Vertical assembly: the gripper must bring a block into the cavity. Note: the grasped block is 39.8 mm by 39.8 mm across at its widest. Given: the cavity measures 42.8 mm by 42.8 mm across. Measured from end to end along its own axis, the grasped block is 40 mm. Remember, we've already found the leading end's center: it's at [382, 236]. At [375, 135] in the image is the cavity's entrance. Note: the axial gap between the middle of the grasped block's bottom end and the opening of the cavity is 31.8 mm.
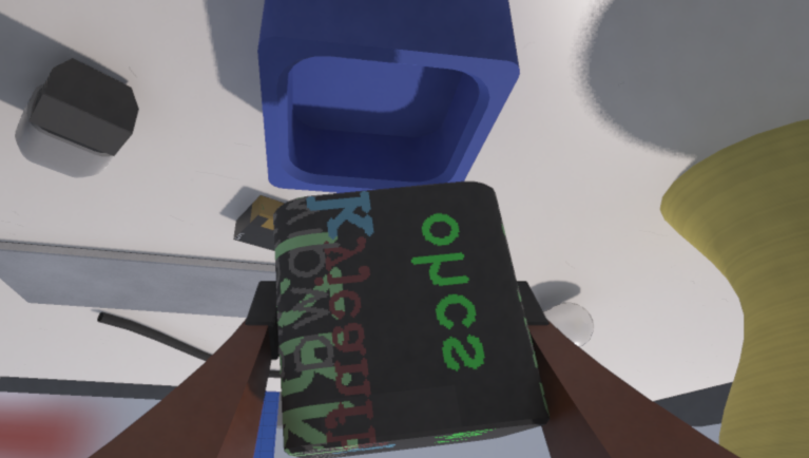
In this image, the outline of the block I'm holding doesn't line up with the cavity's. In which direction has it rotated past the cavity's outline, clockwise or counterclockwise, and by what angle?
Counterclockwise, 7.0°.
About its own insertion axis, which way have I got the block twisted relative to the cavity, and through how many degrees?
Counterclockwise, through 7.0 degrees.
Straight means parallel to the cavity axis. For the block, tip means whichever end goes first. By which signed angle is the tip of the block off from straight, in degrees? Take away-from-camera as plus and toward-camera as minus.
-2.8°
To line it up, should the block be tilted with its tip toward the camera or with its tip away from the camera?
Tilt it 2.8° with its tip away from the camera.
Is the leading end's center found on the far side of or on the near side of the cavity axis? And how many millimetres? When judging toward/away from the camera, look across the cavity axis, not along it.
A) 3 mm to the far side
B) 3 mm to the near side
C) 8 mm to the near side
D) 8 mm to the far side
C
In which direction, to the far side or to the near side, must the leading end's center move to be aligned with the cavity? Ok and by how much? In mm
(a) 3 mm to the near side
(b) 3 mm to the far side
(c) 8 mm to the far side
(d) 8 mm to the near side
c
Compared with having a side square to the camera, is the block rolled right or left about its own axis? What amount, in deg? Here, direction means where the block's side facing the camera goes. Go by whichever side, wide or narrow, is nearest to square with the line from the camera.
right, 5.1°
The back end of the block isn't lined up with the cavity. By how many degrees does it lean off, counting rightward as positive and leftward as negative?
+6.9°
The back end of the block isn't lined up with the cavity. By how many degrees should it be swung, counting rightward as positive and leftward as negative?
-6.9°
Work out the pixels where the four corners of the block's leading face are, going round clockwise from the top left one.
[271, 199], [498, 177], [459, 263], [298, 279]
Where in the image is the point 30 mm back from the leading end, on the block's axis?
[402, 387]
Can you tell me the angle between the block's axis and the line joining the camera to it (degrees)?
65.4°
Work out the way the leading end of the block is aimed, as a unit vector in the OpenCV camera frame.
[-0.11, -0.91, 0.39]
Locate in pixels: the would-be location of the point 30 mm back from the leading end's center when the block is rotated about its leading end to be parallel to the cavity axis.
[382, 387]
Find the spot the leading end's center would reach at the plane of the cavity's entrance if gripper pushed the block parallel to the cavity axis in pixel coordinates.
[382, 113]
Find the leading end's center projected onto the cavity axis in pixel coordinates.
[375, 253]
